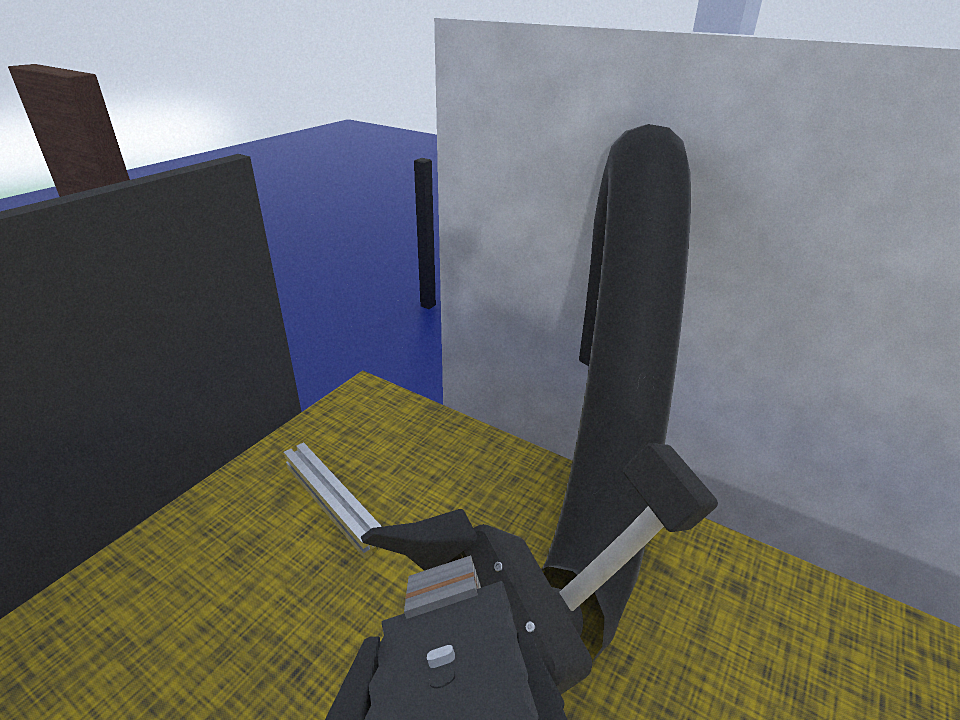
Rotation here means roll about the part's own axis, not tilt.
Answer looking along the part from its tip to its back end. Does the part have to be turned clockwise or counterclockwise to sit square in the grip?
counterclockwise
